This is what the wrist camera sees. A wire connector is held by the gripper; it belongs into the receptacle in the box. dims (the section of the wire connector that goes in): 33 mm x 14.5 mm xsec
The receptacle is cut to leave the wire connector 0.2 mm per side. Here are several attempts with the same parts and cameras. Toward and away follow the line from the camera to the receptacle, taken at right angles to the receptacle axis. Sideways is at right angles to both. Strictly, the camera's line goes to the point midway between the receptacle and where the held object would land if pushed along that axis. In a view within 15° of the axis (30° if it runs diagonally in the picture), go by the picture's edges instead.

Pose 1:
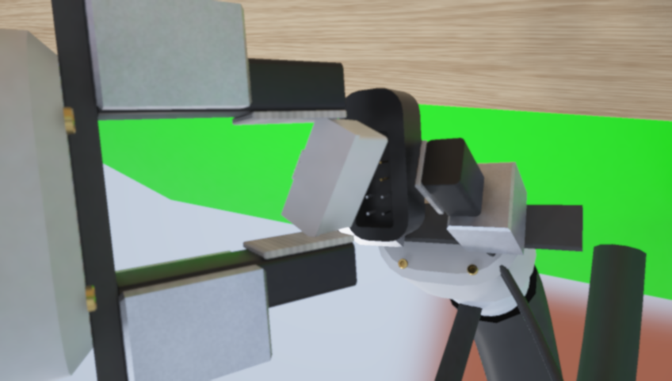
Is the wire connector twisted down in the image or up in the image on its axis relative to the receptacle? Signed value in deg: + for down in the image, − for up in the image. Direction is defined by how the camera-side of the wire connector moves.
+29

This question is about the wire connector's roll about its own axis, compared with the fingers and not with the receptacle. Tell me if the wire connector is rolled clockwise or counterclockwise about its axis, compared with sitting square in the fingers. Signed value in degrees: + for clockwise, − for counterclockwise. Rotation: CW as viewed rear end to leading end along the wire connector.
+29

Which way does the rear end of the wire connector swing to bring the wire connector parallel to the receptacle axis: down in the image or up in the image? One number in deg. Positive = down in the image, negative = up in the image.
+3

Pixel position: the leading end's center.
(352, 174)

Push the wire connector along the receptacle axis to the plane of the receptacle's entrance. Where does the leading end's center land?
(367, 172)

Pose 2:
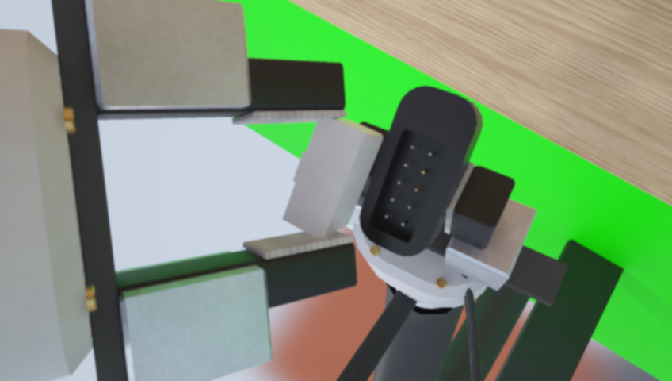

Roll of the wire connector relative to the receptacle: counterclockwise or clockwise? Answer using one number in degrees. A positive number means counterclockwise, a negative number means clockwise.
-2

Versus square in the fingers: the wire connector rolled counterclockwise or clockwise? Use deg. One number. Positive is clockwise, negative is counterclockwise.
+27

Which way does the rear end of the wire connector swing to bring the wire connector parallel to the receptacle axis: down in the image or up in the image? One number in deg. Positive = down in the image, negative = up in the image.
0

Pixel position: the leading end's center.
(346, 173)

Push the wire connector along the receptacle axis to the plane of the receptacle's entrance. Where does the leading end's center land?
(346, 173)

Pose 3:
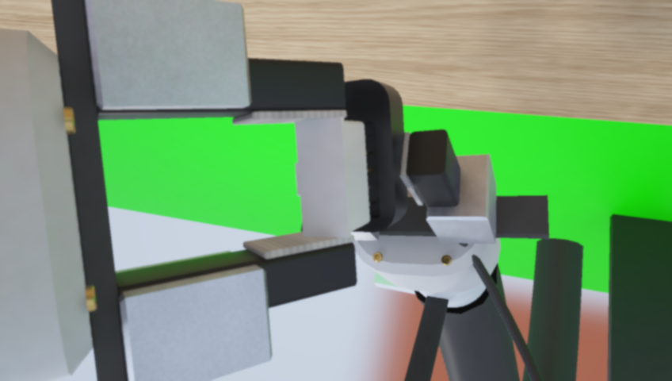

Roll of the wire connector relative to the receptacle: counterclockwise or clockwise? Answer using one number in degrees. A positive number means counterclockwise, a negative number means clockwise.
0

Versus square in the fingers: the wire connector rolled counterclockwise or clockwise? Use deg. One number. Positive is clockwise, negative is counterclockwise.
0

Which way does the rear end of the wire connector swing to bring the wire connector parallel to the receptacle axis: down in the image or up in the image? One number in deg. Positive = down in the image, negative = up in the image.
0

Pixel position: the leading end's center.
(346, 173)

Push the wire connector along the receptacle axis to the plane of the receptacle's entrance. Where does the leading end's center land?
(357, 171)

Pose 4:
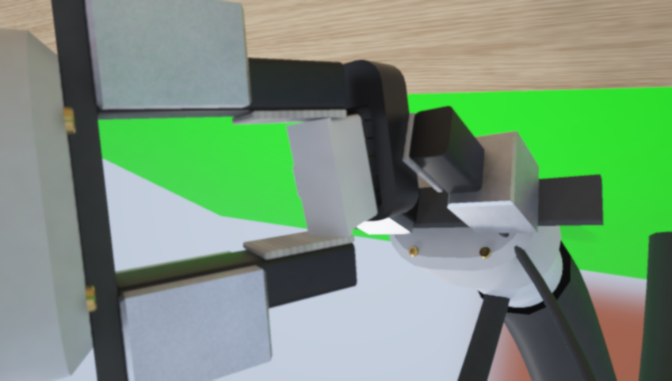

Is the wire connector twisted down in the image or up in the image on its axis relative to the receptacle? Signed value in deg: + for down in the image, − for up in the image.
+1

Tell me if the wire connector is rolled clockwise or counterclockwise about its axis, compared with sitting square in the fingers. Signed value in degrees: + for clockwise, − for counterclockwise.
-3

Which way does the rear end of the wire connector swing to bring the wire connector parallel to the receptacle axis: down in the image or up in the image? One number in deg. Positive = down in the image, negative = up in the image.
-7

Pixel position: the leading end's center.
(350, 167)

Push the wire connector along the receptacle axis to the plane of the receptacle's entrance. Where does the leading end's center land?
(356, 166)

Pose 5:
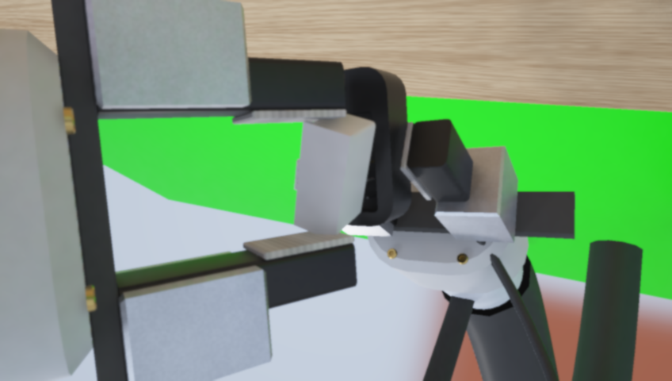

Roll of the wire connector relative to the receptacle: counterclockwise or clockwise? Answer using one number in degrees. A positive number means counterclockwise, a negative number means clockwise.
-20

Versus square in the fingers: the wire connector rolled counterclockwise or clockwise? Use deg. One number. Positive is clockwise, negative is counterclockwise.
+20

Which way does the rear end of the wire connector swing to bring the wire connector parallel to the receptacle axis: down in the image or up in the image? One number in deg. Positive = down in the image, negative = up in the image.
-15

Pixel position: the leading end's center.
(348, 164)

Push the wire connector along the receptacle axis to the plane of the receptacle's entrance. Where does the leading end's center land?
(355, 163)

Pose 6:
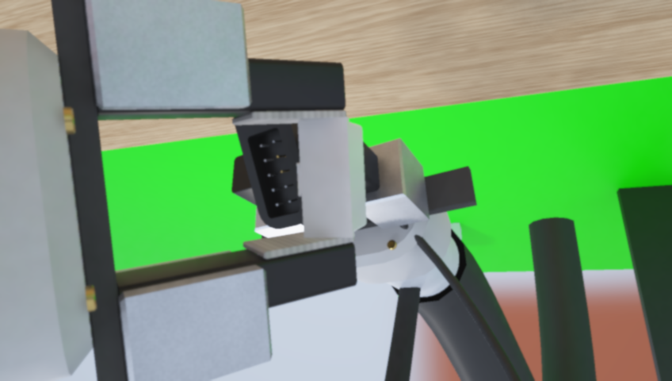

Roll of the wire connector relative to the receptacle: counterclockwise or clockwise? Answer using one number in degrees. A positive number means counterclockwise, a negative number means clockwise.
-12

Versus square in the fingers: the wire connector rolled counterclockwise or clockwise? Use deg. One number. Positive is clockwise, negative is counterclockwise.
0

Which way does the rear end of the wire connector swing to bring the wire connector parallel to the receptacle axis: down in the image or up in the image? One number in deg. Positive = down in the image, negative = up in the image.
+3

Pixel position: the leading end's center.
(343, 176)

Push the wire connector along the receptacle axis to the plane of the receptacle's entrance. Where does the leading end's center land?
(356, 172)

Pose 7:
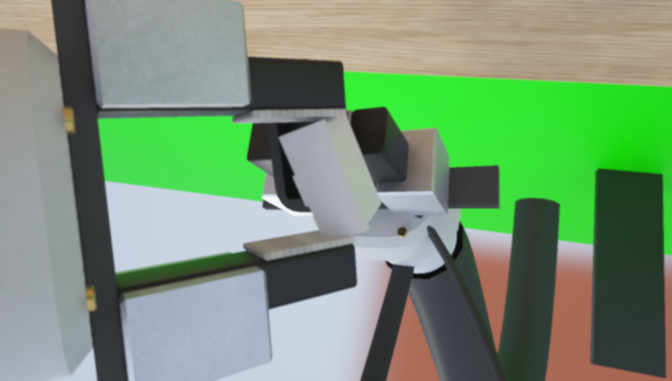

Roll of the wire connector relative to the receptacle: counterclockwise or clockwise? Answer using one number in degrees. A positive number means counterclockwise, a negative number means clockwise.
+14

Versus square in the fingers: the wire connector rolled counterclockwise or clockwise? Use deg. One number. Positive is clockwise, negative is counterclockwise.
-15

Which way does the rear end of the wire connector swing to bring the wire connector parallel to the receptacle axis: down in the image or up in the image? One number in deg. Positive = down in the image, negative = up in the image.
-8

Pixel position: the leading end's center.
(344, 165)

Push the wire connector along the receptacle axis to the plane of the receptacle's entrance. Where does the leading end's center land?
(348, 163)

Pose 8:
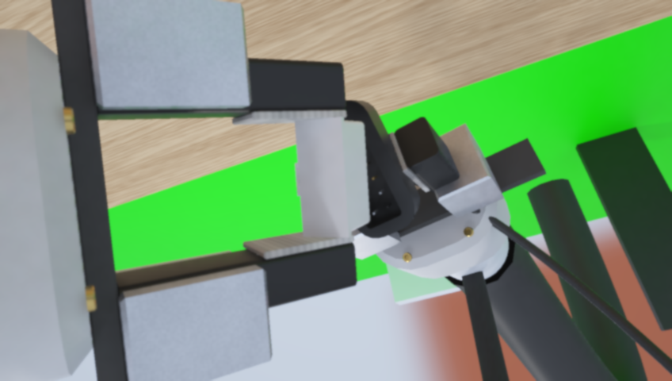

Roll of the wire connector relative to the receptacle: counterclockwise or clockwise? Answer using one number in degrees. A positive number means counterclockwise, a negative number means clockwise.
-23

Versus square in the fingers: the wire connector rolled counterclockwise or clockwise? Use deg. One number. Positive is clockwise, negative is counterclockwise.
0

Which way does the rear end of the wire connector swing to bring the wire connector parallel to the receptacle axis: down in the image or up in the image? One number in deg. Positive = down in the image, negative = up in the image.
+7

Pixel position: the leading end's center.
(346, 173)

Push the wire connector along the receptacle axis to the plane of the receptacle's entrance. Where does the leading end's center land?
(362, 165)
